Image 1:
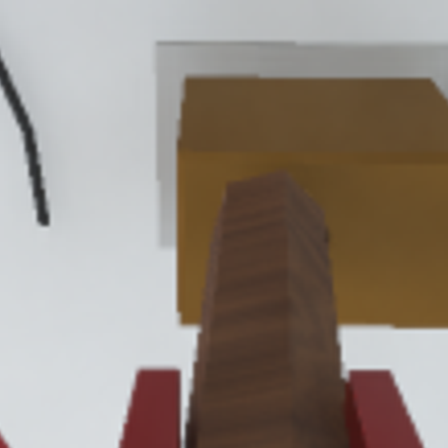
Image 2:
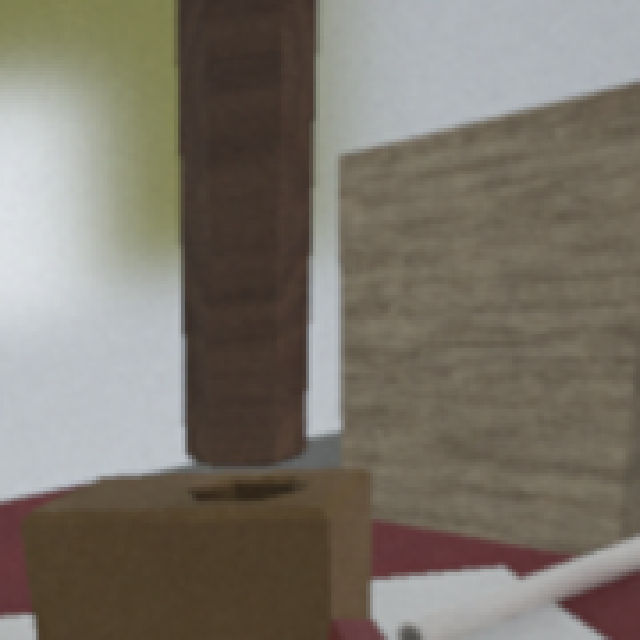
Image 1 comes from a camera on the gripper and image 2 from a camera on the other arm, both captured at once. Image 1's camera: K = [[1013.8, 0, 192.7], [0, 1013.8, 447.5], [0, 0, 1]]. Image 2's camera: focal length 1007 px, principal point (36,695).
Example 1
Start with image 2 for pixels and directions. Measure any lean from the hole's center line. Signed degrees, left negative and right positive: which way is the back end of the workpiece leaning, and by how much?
+3°

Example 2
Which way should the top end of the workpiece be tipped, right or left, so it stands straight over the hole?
It should be tipped left.

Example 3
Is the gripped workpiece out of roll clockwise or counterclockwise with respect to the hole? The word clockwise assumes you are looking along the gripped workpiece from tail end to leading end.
Counterclockwise

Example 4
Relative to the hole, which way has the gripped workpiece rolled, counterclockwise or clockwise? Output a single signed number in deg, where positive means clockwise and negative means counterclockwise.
-15

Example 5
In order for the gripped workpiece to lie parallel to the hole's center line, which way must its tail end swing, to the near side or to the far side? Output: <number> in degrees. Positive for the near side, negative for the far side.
0

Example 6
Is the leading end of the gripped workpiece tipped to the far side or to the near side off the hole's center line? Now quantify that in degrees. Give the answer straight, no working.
0°

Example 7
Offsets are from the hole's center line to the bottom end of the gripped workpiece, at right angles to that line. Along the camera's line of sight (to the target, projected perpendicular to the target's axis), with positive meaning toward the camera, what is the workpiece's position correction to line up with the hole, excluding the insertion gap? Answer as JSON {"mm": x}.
{"mm": -7.1}

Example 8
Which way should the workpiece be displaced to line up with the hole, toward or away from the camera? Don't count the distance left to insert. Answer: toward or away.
away
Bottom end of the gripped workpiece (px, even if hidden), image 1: (267,221)
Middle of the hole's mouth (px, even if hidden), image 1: (274,242)
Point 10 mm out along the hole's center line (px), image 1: (277,262)
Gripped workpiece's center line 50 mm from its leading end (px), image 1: (265,344)
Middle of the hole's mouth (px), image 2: (246,488)
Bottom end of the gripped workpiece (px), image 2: (244,458)
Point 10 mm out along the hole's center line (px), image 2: (244,434)
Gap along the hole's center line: 6.8 mm
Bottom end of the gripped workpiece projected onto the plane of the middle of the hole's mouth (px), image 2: (246,496)
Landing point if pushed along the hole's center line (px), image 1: (265,209)
